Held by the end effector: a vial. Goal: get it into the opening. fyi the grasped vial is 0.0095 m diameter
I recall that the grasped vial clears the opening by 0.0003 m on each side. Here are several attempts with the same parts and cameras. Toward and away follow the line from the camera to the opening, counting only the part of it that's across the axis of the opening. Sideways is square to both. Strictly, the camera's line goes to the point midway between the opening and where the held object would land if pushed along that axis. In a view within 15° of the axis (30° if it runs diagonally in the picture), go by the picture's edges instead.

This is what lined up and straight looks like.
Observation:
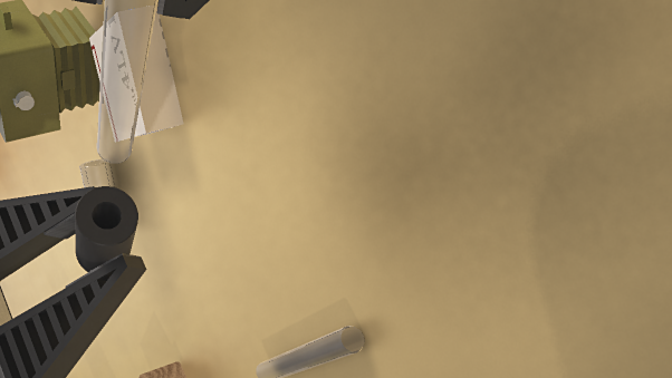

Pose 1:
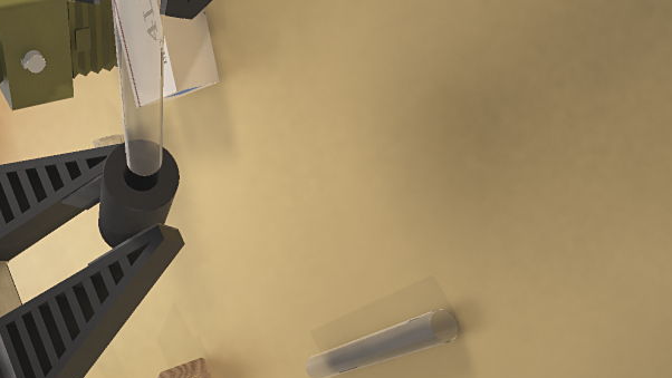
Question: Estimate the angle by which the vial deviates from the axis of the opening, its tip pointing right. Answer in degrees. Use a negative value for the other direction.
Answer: +7
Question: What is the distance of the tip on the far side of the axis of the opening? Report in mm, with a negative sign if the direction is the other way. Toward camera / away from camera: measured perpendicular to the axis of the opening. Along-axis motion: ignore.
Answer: 0.0

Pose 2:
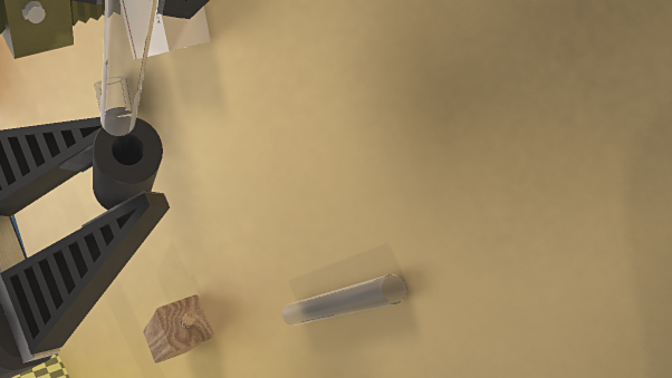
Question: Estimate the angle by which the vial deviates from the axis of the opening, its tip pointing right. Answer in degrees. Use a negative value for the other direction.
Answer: 0
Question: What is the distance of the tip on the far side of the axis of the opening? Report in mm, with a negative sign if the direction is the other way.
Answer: -1.3

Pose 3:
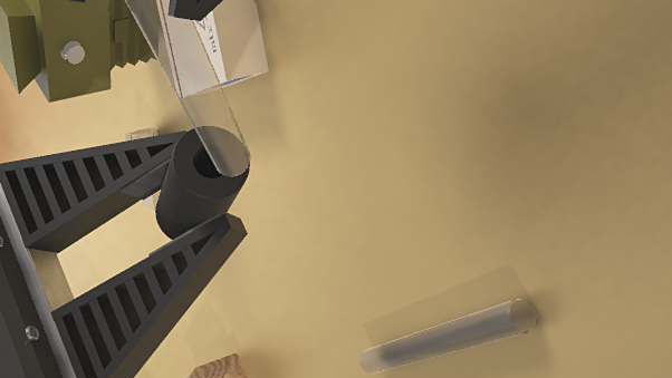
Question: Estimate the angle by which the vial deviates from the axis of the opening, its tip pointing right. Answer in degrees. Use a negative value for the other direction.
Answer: +26
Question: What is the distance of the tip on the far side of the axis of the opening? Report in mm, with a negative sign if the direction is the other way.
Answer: -1.7

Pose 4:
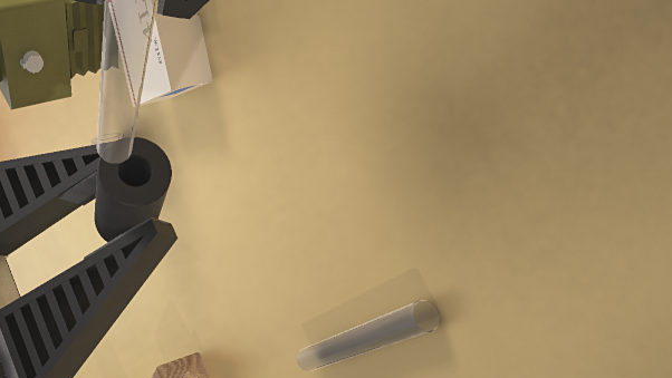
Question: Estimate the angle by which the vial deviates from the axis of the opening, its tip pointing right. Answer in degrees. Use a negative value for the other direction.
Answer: 0
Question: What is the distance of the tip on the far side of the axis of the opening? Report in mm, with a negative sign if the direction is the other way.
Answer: -1.5

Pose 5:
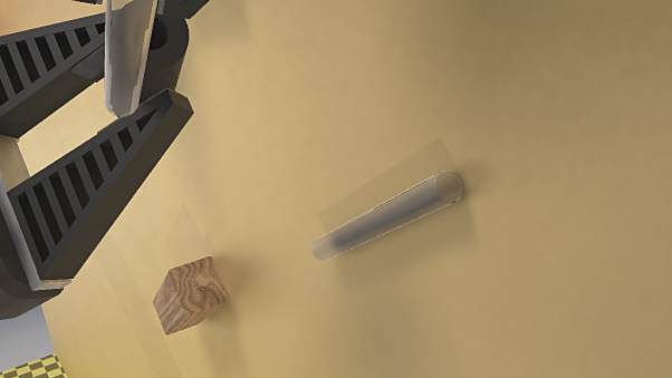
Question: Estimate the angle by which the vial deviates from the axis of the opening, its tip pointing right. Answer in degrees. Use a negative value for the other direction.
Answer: 0
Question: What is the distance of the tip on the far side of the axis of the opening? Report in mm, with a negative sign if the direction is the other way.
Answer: -21.7
